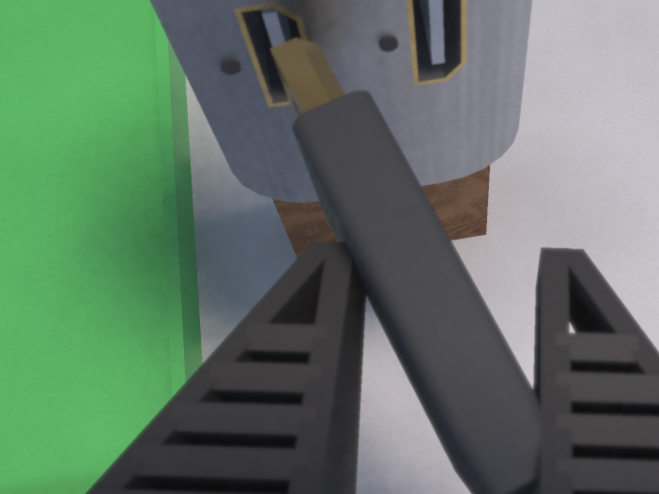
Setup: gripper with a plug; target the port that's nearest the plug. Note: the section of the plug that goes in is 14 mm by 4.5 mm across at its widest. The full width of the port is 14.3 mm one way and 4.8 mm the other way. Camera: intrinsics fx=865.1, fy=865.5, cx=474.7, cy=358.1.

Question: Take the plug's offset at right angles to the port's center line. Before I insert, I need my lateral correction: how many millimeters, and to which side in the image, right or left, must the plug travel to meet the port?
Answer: 2 mm, left

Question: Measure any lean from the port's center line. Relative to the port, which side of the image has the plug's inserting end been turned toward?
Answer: Left

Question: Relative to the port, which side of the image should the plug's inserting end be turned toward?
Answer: Right

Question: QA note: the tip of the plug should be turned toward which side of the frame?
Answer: Right
